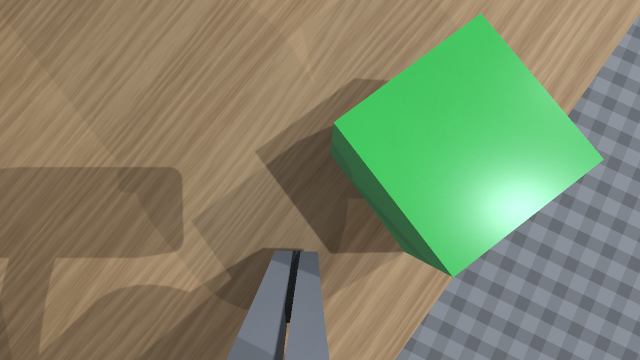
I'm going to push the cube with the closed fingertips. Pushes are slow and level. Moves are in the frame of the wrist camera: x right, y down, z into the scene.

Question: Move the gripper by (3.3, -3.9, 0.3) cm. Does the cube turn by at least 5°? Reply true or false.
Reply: true

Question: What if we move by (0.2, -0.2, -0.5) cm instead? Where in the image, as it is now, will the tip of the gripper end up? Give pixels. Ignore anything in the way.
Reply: (300, 256)
